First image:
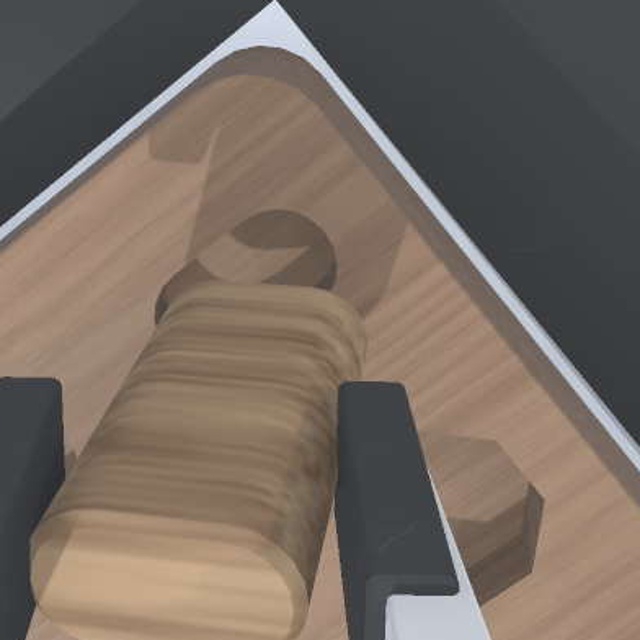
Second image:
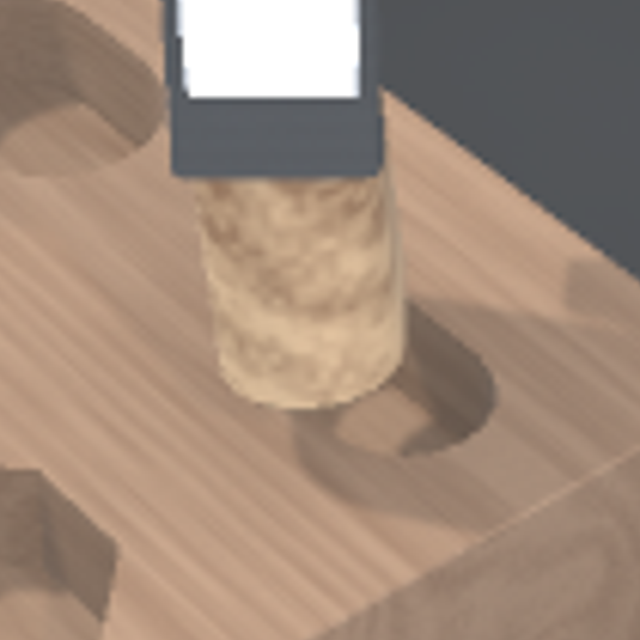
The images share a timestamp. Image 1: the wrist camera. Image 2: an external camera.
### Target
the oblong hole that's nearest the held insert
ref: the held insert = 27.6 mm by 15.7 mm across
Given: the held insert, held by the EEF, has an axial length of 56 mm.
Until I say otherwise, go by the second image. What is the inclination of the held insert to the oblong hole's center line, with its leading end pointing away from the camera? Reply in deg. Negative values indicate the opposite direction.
-7

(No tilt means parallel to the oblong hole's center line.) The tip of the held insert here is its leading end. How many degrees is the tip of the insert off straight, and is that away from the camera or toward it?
7°, toward the camera

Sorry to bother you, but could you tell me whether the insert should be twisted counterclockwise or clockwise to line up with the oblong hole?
Counterclockwise

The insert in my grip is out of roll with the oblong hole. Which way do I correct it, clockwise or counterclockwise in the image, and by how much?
Counterclockwise, by 40°.

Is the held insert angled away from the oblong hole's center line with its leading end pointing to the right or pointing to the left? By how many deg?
right, 6°

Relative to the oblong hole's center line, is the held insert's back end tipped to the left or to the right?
left

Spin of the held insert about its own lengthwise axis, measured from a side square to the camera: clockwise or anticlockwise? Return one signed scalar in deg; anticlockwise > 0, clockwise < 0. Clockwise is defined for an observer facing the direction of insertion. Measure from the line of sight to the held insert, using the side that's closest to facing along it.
-6

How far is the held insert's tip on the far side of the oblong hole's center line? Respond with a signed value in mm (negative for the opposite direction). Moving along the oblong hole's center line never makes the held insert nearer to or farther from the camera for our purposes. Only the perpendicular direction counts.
-3.3

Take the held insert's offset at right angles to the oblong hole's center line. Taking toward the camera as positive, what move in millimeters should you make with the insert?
-3.3 mm
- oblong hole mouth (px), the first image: (244, 292)
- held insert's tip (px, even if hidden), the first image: (265, 333)
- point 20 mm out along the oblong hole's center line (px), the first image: (233, 341)
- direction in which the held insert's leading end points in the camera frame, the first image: [0.20, -0.36, 0.91]
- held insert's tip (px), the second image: (315, 325)
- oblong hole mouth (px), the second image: (358, 355)
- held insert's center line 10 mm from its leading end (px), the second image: (301, 228)
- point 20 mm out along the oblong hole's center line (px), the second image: (357, 178)
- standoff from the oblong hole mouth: 6.4 mm
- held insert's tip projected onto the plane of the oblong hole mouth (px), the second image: (316, 380)
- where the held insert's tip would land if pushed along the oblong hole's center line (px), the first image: (268, 318)
